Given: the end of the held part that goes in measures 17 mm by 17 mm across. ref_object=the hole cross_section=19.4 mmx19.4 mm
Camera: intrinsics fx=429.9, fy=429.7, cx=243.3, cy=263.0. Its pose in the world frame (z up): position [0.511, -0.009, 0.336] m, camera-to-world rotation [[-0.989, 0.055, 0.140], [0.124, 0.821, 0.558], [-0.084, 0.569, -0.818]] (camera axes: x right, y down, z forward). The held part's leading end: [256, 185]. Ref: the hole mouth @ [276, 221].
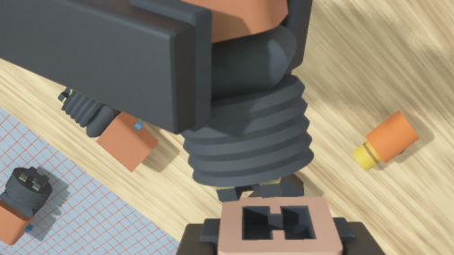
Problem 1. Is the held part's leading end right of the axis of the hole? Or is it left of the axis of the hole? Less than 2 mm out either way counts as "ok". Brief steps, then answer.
Leading end at [256, 185], hole at [276, 221]
Gap along the axis ≈ 11.7 mm
Pushed straight in, it lands at [256, 222]
Its miss has a component of 20.8 px left
Scale that way ≈ 3.41 px/mm
Offset = 20.8 / 3.41 = 6.1 mm
Final answer: Left

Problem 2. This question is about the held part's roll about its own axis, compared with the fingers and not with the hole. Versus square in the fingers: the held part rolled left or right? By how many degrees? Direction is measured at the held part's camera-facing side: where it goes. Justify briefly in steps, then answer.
Across its leading end, its midline runs from [228, 188] to [284, 182]
Square in the fingers, that would run from [233, 183] to [280, 187]
So it's rolled about 23° right
Final answer: 23 deg right

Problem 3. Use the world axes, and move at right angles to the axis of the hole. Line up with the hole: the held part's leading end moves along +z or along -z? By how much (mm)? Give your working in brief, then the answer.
Move right ≈ 6.1 mm, along [-0.99, 0.11, -0.03]
Move farther from the camera ≈ 0.5 mm, along [0.03, 0.00, -1.00]
z: 6.1 × -0.03 + 0.5 × -1.0 = -0.7 mm
Final answer: 0.7 mm -z

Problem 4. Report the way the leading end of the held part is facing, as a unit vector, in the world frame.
[-0.09, 1.00, -0.03]

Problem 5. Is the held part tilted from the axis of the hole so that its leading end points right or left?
Right

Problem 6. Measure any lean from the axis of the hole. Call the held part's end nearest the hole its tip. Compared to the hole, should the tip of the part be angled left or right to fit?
Left.

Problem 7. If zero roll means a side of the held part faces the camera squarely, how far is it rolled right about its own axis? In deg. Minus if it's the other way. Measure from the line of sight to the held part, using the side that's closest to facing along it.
-16

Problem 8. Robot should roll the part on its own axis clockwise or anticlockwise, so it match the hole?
anticlockwise

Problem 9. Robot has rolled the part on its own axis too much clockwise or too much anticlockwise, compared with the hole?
clockwise

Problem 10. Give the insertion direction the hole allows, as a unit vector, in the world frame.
[0.11, 0.99, 0.01]

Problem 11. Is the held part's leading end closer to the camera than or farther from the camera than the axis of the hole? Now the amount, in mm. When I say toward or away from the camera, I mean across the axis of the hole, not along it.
0.5 mm closer

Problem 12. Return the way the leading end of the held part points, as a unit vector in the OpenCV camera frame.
[0.22, 0.80, 0.57]

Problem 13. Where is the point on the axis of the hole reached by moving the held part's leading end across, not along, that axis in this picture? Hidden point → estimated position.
[278, 184]
